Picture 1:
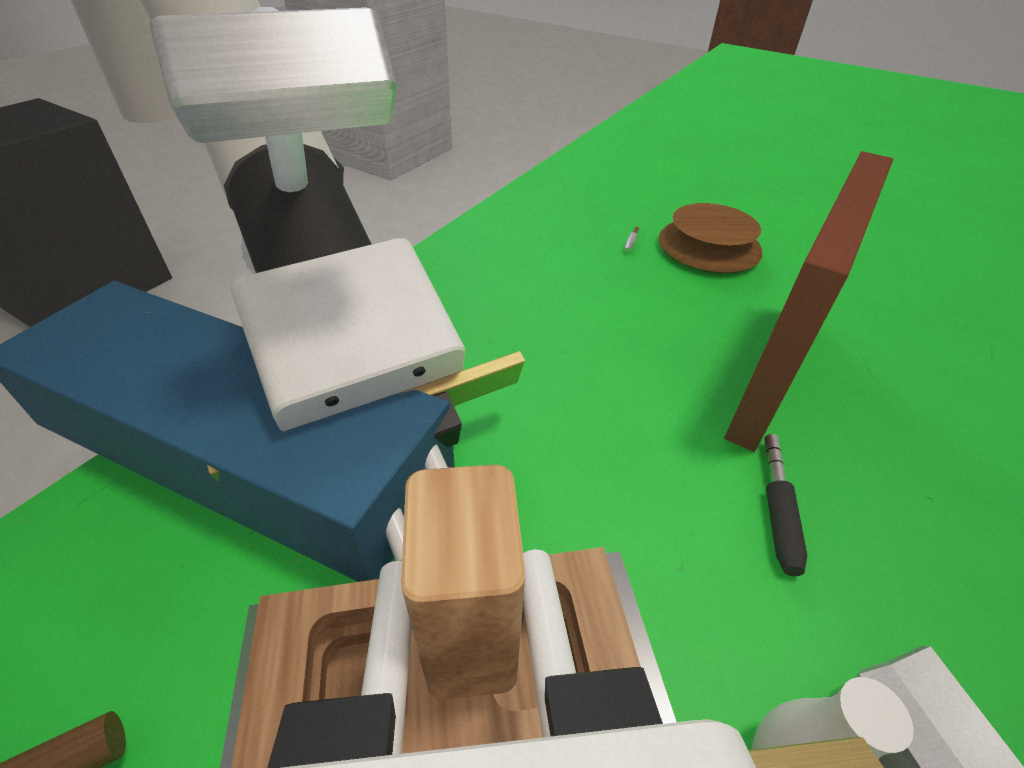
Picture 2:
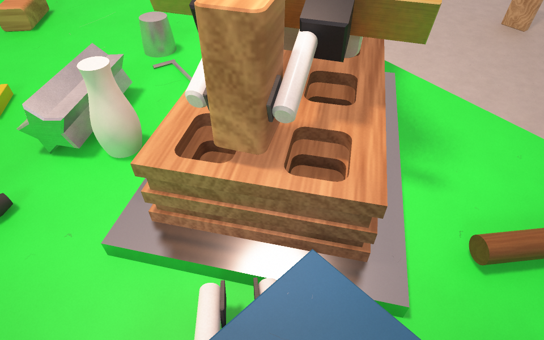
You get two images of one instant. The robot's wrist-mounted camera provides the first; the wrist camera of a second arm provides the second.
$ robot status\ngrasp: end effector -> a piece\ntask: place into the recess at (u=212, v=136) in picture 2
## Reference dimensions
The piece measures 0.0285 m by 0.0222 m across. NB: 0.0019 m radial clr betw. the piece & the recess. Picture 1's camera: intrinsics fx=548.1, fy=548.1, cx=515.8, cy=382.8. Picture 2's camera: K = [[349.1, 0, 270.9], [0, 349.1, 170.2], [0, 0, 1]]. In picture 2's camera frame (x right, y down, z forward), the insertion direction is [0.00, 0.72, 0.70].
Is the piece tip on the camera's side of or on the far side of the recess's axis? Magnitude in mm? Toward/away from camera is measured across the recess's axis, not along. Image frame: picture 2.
7.0 mm to the camera's side
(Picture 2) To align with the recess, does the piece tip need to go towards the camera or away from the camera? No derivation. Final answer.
Away
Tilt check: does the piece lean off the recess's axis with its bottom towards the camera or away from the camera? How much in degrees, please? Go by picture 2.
0°
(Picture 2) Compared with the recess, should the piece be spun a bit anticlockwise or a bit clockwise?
anticlockwise
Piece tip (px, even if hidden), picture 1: [470, 637]
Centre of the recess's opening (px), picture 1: [534, 640]
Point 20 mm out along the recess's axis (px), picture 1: [538, 608]
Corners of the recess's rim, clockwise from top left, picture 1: [479, 590], [566, 577], [596, 696], [495, 715]
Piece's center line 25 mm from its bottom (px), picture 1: [467, 593]
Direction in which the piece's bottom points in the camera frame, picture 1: [-0.03, 0.72, 0.69]
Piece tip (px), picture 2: [249, 130]
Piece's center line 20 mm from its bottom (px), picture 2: [246, 88]
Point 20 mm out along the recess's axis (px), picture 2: [207, 97]
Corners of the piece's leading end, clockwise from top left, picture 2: [236, 108], [281, 116], [263, 156], [213, 146]
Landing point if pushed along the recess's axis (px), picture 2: [249, 143]
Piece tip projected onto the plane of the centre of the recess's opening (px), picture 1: [471, 647]
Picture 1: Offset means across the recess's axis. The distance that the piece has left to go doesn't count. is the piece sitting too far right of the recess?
no
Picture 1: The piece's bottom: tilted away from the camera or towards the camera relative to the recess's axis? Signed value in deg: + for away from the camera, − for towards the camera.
0
